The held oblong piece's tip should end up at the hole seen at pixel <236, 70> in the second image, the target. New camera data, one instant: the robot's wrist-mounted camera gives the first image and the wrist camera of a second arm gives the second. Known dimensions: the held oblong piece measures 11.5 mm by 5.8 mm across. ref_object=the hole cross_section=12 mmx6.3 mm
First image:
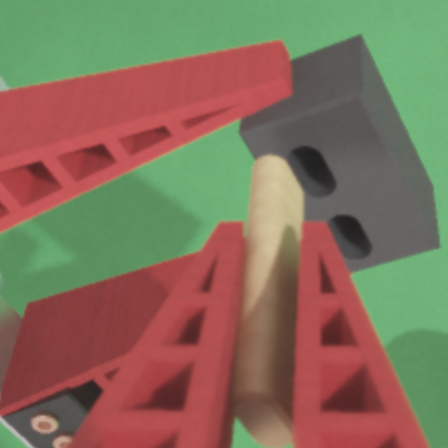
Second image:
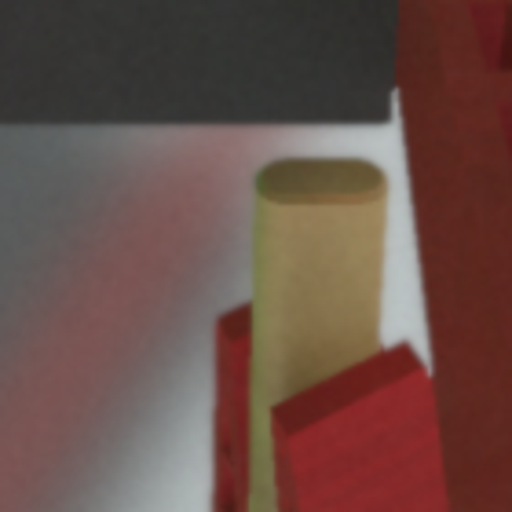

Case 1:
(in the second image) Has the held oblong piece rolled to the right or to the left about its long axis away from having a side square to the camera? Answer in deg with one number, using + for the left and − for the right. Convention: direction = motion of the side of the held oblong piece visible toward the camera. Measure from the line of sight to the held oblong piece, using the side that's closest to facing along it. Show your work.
Across its leading end, its midline runs from (262, 175) to (381, 174)
Square to the camera, that would run from (262, 171) to (382, 178)
So it's rolled about 6° to the right
=> -6
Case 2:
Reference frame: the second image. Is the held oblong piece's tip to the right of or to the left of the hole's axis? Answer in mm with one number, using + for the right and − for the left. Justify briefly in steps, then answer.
Leading end at (322, 175), hole at (236, 70)
Gap along the axis ≈ 8.9 mm
Pushed straight in, it lands at (325, 88)
Its miss has a component of 88.4 px to the right
Scale that way ≈ 12.11 px/mm
Offset = 88.4 / 12.11 = 7.3 mm
=> 7.3
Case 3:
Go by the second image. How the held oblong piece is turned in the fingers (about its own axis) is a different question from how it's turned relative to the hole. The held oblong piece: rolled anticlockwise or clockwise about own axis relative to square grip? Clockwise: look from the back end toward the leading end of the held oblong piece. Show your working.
Across its leading end, its midline runs from (262, 175) to (381, 174)
Square in the fingers, that would run from (268, 191) to (374, 159)
So it's rolled about 23° anticlockwise
=> Anticlockwise
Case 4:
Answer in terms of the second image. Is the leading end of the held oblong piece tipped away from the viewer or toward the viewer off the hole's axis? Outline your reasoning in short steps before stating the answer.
Leading end at (322, 175)
20 mm back along its center line: (315, 350)
If it were straight, that would be at (316, 355)
The difference has a component of 4.7 px away from the viewer
At about 8.32 px/mm, that's 4.7 / 8.32 = 0.6 mm
Its back end leans asin(0.6 / 20) = 2° that way, so its leading end points toward the viewer
=> Toward
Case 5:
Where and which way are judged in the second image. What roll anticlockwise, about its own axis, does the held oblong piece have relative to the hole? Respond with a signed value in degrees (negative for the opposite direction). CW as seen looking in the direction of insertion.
-1
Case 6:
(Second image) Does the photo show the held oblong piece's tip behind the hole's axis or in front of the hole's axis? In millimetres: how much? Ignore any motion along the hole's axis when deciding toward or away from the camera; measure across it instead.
In front, 2.1 mm
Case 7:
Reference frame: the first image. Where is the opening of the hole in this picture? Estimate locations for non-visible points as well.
(312, 172)
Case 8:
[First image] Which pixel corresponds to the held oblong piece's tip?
(278, 180)
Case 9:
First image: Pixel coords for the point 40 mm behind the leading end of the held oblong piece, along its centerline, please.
(266, 383)
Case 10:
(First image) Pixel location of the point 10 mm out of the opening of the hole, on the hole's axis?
(310, 211)
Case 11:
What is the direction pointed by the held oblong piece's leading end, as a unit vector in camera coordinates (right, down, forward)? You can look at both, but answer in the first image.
[0.02, -0.61, 0.79]
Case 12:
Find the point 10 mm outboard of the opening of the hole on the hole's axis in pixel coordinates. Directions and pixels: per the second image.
(236, 167)
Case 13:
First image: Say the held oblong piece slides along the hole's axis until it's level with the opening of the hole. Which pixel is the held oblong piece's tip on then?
(281, 146)
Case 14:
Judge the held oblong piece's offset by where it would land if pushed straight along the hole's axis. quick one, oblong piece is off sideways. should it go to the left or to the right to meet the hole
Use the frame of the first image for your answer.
to the right
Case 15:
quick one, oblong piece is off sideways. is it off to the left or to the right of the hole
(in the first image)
to the left
